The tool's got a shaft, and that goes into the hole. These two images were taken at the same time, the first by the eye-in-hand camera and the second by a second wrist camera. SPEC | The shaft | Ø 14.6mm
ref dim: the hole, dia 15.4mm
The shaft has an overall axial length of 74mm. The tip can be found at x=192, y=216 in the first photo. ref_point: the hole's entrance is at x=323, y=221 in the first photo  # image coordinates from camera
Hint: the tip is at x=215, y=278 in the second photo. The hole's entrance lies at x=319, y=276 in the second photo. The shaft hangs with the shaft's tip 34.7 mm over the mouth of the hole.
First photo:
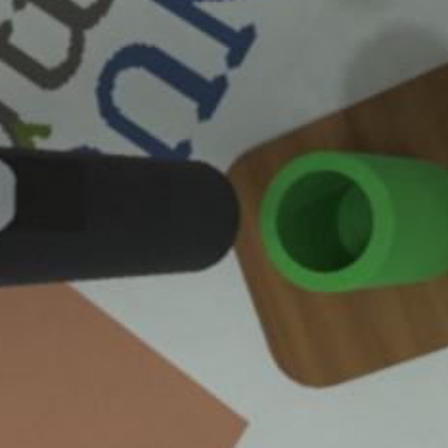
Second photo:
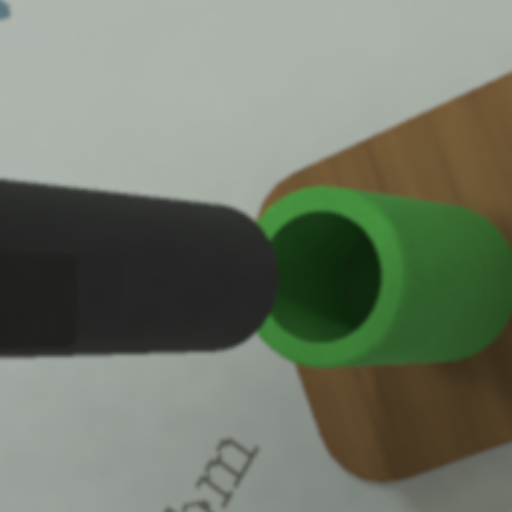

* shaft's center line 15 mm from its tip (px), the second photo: x=141, y=275
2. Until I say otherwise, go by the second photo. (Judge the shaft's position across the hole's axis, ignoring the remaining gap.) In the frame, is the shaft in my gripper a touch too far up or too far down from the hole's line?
down
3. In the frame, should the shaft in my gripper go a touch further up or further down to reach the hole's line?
up
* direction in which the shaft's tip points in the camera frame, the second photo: [0.52, 0.01, 0.85]
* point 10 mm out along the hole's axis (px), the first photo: x=297, y=221
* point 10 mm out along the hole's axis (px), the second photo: x=283, y=275
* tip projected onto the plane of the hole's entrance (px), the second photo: x=353, y=284
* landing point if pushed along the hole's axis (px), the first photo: x=297, y=215
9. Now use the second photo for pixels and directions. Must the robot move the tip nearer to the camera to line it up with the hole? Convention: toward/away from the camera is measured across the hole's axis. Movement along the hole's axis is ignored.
no
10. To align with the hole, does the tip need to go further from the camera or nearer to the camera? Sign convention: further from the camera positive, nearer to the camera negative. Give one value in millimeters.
4.2
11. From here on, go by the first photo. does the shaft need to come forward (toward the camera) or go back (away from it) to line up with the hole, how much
forward, 4.1 mm
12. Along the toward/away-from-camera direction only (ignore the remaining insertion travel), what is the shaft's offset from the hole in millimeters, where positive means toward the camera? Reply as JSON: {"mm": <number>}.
{"mm": -4.1}
